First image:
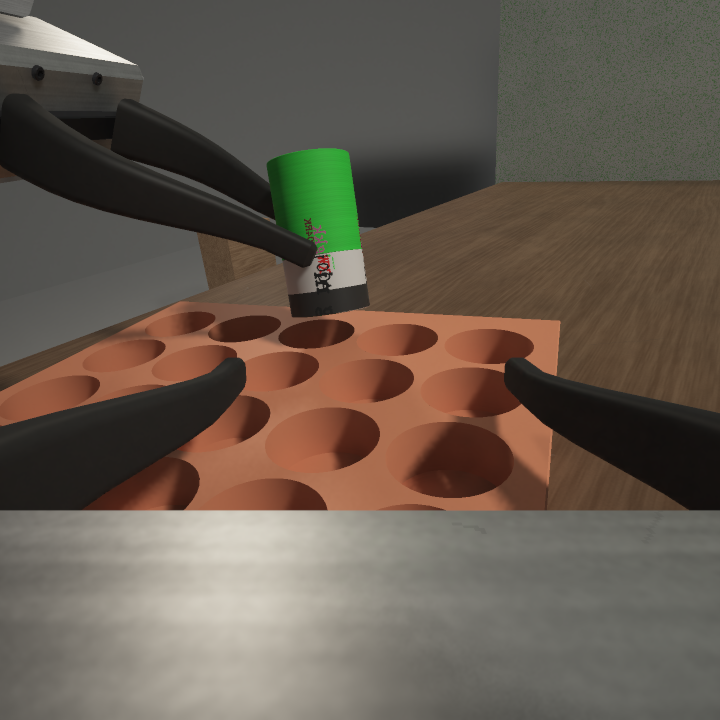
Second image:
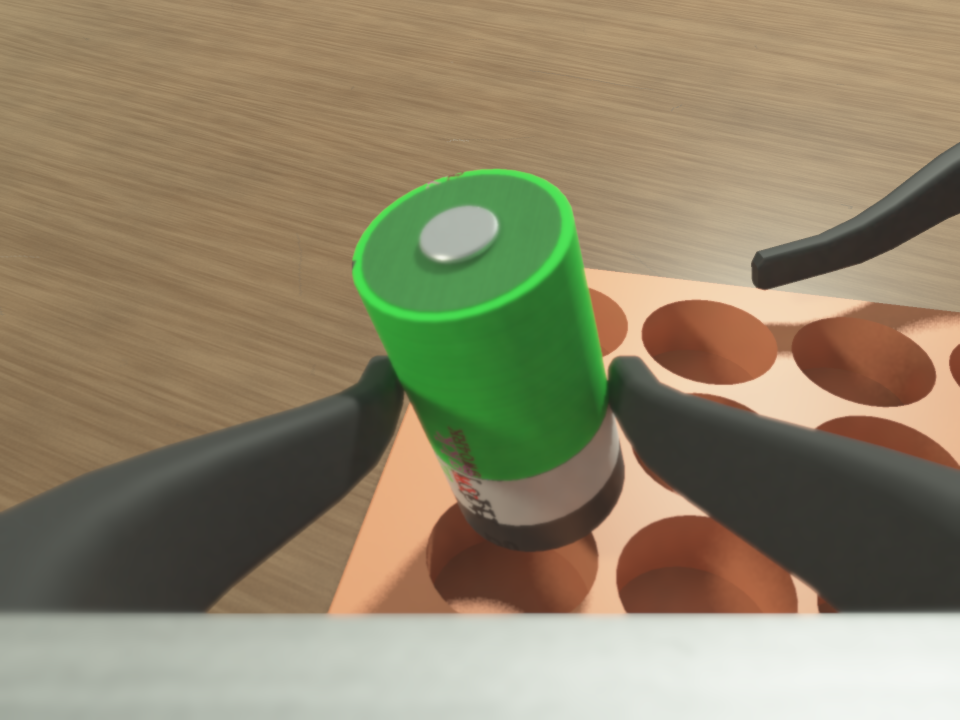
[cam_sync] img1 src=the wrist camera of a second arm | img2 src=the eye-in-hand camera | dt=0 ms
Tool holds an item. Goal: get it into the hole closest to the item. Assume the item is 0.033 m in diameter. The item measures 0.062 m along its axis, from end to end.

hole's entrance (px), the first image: (316, 333)
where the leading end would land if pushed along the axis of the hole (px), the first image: (334, 337)
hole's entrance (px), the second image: (512, 552)
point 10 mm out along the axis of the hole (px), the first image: (313, 311)
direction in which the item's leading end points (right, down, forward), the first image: [0.14, 0.97, 0.18]
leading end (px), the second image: (539, 477)
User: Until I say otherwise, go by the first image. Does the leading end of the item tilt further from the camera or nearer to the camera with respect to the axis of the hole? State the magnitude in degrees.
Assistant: 15° nearer
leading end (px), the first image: (331, 311)
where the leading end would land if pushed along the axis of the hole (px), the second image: (537, 516)
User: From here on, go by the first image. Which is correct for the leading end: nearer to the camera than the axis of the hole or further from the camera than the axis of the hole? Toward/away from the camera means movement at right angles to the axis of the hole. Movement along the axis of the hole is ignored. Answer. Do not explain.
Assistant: nearer
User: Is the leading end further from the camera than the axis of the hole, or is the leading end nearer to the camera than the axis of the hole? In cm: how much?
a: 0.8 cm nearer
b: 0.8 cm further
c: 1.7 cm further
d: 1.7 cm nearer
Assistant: a
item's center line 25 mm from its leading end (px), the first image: (321, 250)
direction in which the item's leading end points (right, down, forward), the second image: [0.24, 0.66, 0.71]
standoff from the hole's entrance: 1.2 cm
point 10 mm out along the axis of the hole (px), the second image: (513, 520)
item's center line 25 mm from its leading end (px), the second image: (512, 395)
